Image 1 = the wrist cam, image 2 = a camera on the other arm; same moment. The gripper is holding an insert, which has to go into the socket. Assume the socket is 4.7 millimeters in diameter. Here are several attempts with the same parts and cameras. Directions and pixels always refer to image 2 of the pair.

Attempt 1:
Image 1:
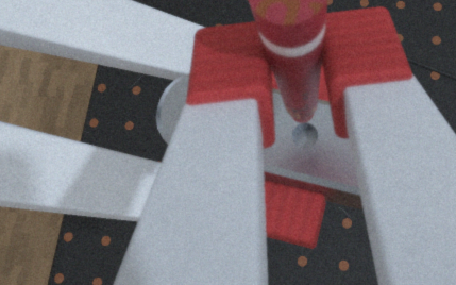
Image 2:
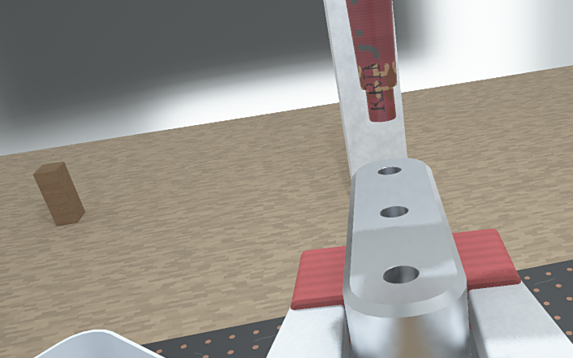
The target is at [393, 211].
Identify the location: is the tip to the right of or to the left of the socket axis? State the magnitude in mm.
0.0 mm

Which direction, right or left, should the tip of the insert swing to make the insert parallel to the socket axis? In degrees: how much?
0°

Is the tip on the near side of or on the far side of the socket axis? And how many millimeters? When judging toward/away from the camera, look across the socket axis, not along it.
0.0 mm

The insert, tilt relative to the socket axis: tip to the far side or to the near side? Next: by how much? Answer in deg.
0°

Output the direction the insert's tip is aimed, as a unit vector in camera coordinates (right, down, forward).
[0.11, 0.89, 0.43]

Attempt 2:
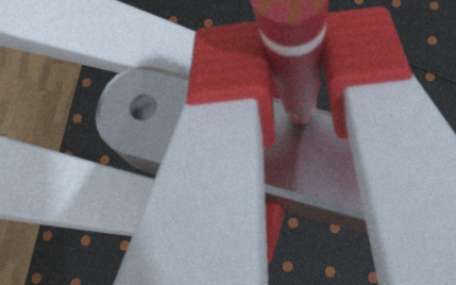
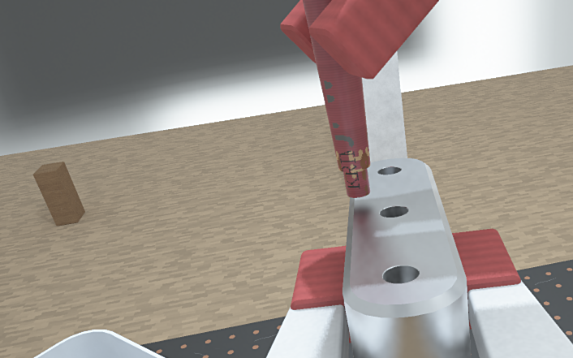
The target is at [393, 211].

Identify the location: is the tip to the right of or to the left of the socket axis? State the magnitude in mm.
left, 5.4 mm

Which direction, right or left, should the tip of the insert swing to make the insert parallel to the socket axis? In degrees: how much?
left, 1°

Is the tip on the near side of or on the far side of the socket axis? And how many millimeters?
far side, 6.0 mm

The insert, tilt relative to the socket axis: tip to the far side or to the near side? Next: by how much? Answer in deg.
0°

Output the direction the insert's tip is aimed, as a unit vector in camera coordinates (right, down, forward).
[0.12, 0.90, 0.43]

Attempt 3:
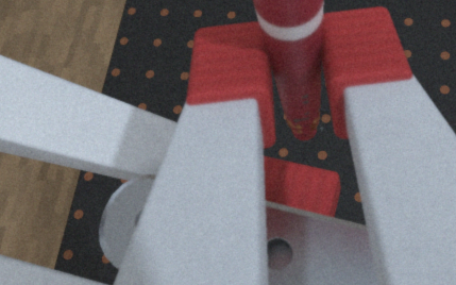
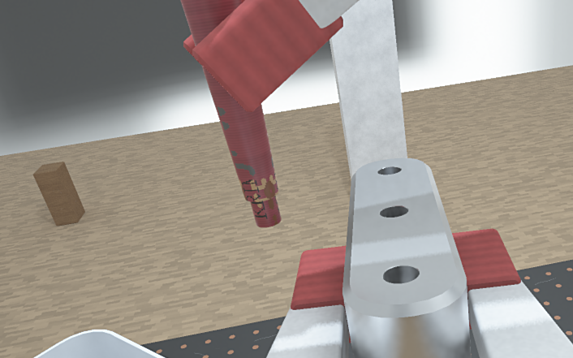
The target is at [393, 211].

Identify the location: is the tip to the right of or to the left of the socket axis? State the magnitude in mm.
left, 20.1 mm

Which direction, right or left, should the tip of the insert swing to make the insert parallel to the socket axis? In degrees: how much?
left, 2°

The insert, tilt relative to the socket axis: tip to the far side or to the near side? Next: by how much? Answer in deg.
0°

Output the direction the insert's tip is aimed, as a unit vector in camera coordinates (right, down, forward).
[0.14, 0.89, 0.44]

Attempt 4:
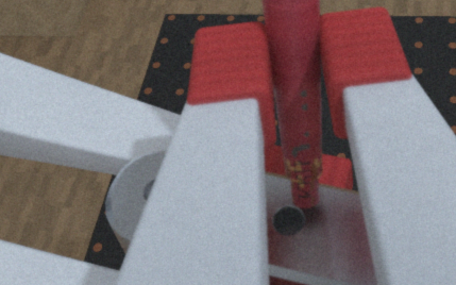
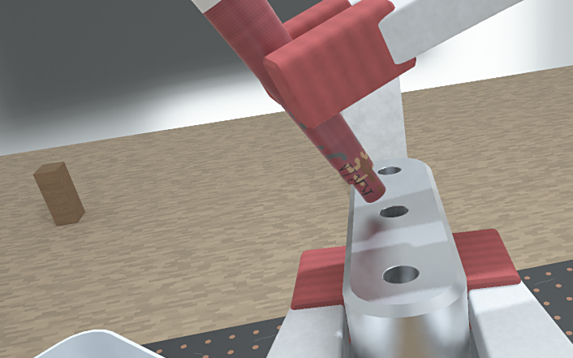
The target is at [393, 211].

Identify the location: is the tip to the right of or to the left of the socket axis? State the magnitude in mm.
left, 2.6 mm

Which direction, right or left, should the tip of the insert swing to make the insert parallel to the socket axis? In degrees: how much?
left, 26°

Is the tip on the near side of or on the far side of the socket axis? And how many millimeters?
far side, 2.2 mm

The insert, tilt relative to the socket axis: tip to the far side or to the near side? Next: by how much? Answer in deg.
far side, 8°

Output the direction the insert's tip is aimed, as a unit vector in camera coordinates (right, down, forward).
[0.53, 0.68, 0.50]

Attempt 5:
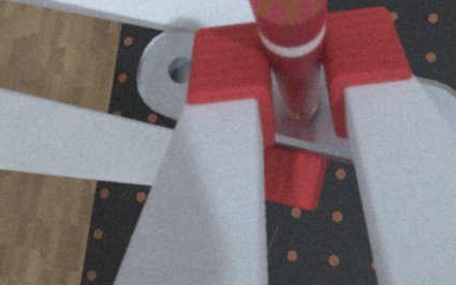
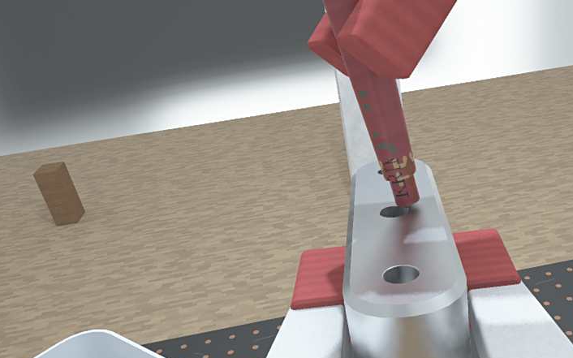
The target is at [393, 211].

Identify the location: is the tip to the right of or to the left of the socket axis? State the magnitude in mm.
right, 2.5 mm

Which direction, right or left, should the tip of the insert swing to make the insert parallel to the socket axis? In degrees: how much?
left, 9°

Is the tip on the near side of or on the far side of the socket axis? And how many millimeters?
far side, 1.7 mm

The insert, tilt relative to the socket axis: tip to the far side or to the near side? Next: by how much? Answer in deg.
near side, 2°

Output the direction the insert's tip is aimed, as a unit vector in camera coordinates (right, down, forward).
[0.27, 0.88, 0.39]

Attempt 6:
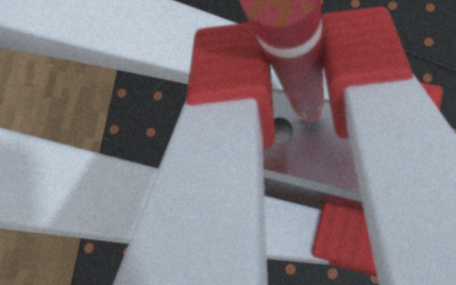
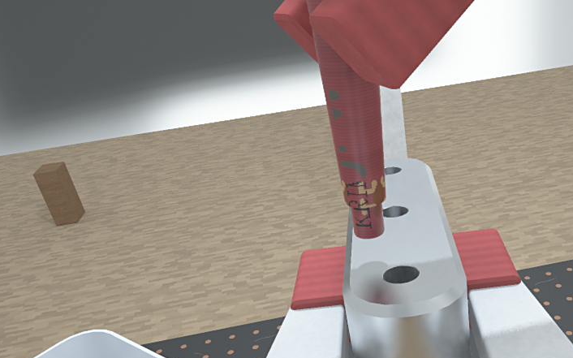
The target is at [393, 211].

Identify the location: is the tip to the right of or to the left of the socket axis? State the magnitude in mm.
left, 3.9 mm

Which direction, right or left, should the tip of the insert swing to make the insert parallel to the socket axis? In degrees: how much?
right, 1°

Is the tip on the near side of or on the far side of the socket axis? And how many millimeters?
near side, 16.0 mm

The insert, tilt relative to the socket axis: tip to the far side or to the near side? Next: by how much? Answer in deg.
far side, 2°

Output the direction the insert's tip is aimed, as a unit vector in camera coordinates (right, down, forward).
[0.09, 0.88, 0.47]
